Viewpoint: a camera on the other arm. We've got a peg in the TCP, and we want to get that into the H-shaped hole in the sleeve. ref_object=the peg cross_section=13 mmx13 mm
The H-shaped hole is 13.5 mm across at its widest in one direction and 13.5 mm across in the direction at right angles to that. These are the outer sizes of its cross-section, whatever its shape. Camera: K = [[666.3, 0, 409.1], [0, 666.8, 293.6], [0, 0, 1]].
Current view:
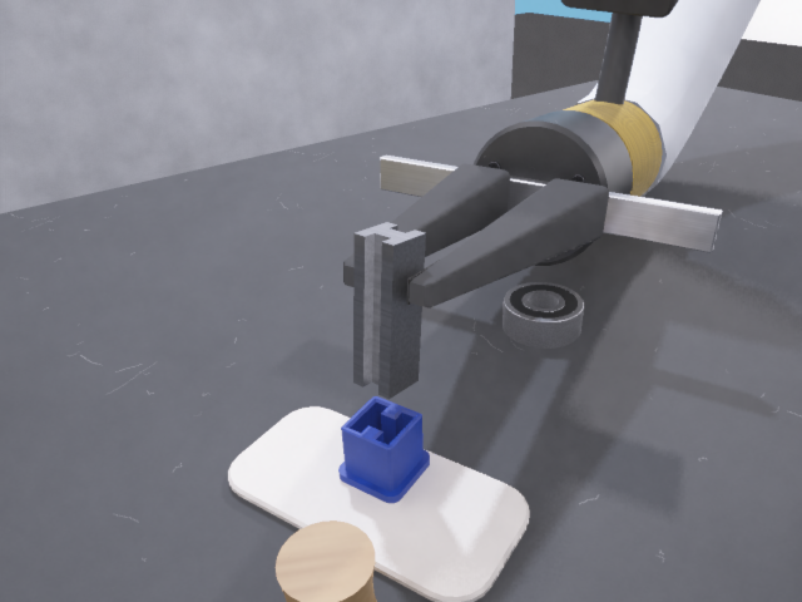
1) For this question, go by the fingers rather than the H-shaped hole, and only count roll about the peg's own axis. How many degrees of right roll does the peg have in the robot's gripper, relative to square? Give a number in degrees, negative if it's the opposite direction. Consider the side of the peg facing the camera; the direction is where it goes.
-8
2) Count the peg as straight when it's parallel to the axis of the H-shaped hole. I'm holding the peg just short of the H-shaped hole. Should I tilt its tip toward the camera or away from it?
Away from the camera.
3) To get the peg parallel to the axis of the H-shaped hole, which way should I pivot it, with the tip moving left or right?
right
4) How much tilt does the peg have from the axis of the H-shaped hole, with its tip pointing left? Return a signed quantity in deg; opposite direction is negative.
4
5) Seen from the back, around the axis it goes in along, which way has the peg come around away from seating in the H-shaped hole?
Clockwise
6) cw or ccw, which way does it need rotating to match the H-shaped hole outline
ccw
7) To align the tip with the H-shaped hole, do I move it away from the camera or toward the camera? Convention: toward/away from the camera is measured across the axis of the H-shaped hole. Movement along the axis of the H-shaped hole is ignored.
toward
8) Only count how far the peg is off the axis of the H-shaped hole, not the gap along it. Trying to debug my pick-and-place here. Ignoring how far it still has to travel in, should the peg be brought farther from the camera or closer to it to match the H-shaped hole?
Closer
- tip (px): (386, 381)
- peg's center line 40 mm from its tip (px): (389, 247)
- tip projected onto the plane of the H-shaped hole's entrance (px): (387, 413)
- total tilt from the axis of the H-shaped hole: 7 degrees
